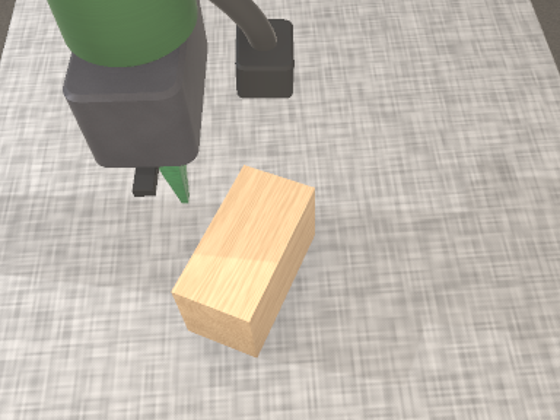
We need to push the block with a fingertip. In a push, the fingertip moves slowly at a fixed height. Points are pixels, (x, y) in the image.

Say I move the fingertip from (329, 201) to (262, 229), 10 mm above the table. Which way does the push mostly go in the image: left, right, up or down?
left

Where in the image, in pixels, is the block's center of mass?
(250, 260)

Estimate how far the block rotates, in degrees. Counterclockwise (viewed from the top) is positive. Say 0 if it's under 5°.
15
